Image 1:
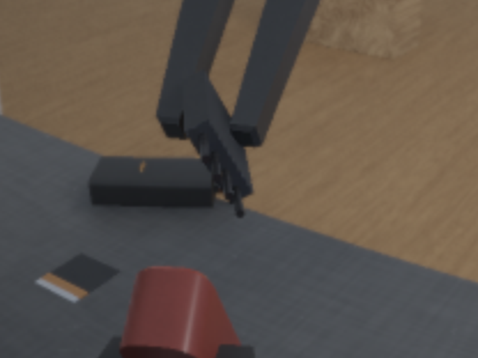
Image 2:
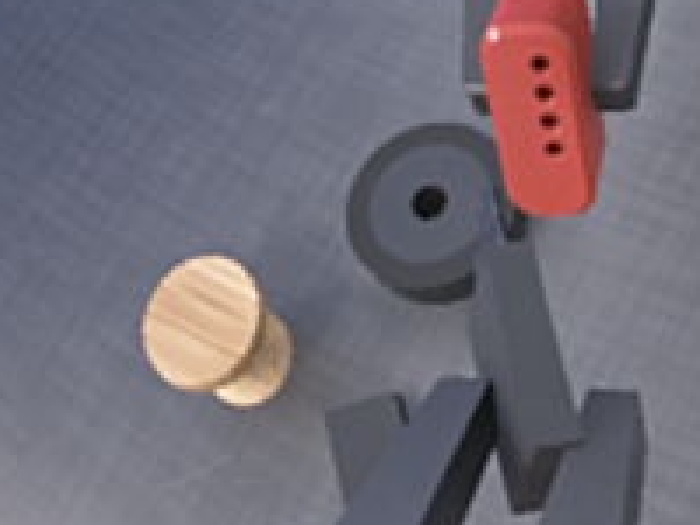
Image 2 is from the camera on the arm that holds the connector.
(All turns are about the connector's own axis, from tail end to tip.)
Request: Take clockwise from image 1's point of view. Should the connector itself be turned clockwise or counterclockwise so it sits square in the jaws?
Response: Clockwise
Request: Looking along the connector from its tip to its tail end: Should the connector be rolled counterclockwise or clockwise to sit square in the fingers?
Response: Clockwise
